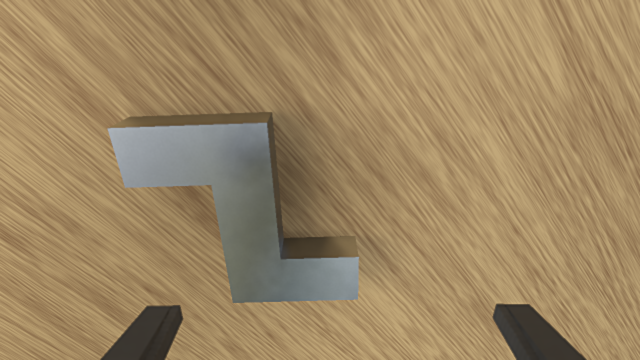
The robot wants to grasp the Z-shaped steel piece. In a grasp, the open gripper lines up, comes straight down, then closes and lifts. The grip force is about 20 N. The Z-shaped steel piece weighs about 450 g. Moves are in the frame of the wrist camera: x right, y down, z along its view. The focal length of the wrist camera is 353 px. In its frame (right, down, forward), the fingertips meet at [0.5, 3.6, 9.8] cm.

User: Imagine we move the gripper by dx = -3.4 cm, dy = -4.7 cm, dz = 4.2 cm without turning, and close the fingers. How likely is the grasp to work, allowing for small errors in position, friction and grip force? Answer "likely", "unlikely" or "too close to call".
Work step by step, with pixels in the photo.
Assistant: Open fingertips: [139, 153] and [356, 152]
Their height above the table: 0.8 cm
Way in: a finger hits the Z-shaped steel piece at [129, 165].
Answer: unlikely
